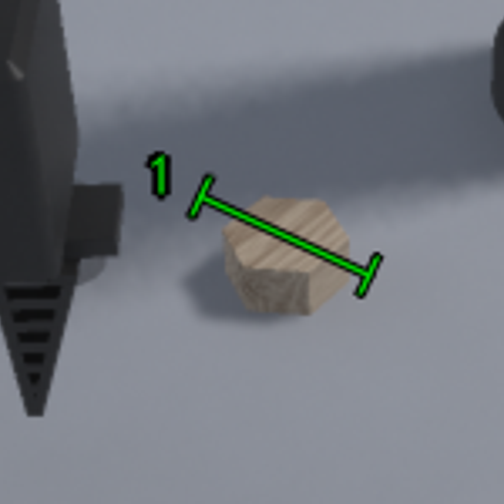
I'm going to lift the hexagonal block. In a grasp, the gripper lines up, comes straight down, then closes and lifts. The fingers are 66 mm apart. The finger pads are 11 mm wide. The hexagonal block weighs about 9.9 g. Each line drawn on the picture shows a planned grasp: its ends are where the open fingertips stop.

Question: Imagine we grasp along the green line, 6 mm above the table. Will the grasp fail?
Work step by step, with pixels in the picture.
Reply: Open fingertips: (200, 196) and (368, 275)
Way in: clear.
The fingers overlap it by 11 mm from their tips.
Width at the pads: 33 mm
Once gripped, the pads press on it head-on.
Weight: about 9.9 g
Center of mass: (286, 255), 10 mm horizontally from the middle of where it's gripped
The pads can hold that.
Answer: No
